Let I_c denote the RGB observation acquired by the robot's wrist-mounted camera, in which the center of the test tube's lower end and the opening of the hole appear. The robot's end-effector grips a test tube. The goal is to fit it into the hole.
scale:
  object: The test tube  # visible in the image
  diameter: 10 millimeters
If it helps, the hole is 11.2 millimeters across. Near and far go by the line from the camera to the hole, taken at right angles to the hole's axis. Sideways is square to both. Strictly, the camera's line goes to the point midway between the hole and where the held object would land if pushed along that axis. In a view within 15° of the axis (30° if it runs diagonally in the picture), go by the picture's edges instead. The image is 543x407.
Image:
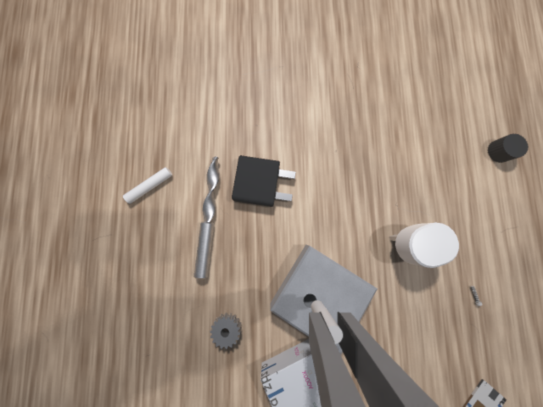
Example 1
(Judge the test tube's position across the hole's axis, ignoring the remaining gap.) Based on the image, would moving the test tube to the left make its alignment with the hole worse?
No
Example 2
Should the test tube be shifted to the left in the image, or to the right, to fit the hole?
It should be shifted to the left.
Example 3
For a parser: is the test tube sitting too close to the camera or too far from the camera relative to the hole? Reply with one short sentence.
It is too far from the camera.
